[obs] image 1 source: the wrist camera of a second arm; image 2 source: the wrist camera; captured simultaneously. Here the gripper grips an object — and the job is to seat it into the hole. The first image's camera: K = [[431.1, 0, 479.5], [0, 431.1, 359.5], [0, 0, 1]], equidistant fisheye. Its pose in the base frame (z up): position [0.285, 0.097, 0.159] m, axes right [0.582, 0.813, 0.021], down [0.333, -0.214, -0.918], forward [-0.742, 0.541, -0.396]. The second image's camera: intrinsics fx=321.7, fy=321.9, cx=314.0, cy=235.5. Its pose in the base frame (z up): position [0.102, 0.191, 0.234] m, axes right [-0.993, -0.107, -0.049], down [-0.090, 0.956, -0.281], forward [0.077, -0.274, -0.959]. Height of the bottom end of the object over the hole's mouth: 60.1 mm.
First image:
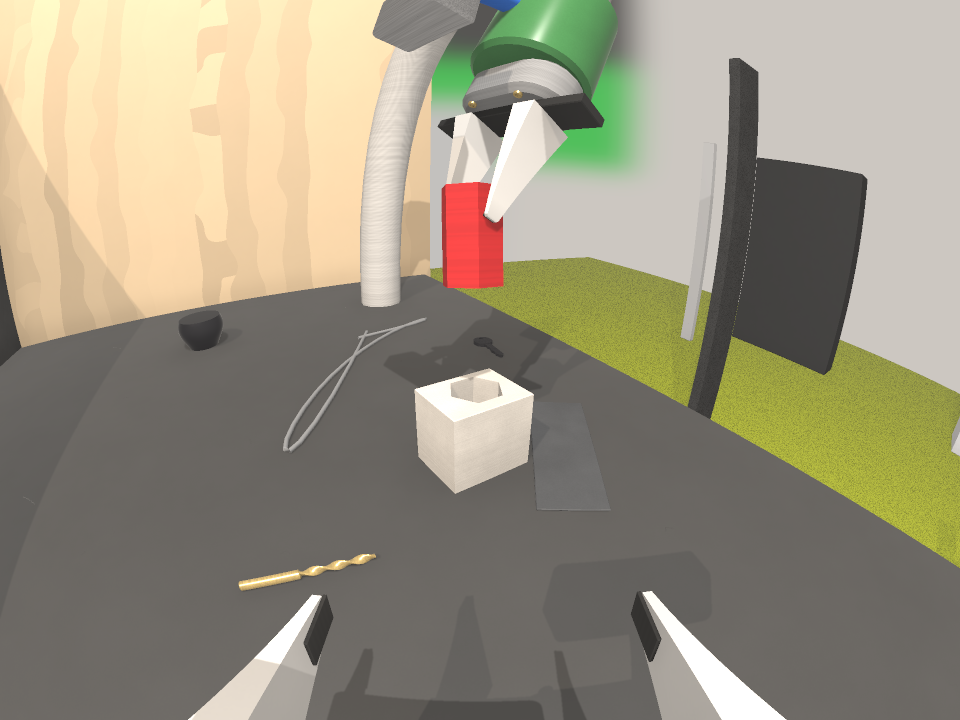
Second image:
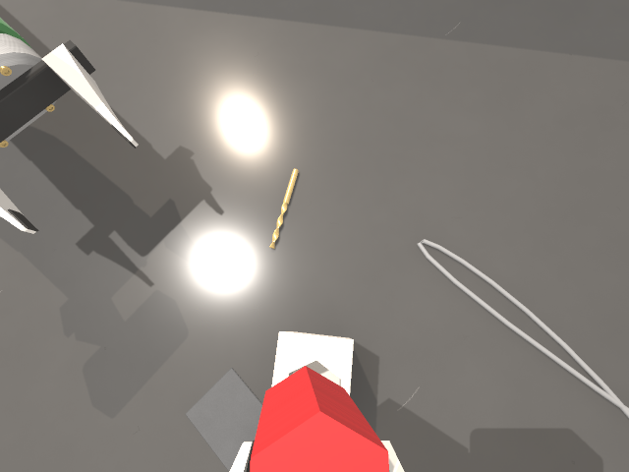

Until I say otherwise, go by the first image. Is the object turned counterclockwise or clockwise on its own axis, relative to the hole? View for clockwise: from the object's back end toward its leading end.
counterclockwise
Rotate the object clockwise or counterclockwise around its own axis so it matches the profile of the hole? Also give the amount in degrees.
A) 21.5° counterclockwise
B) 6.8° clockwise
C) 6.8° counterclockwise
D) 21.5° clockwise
B
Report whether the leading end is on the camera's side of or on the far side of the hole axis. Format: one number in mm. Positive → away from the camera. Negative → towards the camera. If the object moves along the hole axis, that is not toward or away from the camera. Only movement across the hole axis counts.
-1.8
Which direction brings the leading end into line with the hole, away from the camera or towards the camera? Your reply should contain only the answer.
away
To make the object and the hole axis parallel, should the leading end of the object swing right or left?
left
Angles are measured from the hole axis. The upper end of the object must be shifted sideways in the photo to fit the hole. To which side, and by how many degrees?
Right, 1.9°
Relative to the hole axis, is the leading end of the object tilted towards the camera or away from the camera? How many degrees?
towards, 8.8°
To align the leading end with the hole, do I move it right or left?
right
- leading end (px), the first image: (472, 285)
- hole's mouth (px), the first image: (475, 389)
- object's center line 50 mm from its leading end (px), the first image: (471, 188)
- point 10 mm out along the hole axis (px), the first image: (476, 373)
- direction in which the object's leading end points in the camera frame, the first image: [0.01, 0.97, 0.25]
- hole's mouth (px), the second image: (313, 393)
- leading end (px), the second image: (305, 414)
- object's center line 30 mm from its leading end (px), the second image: (312, 453)
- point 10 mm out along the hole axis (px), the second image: (312, 396)
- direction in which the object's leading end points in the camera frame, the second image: [-0.09, 0.21, 0.97]
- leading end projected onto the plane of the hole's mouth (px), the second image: (314, 386)
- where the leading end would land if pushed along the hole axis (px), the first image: (470, 390)
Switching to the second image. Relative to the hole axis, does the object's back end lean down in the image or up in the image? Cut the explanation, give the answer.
down
